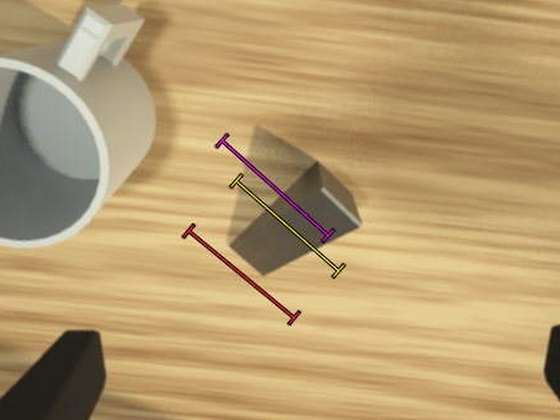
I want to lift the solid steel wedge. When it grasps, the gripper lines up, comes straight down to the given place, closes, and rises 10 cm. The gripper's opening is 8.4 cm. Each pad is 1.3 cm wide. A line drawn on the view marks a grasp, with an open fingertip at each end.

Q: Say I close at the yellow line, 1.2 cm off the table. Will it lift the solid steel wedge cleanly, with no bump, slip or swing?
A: Yes
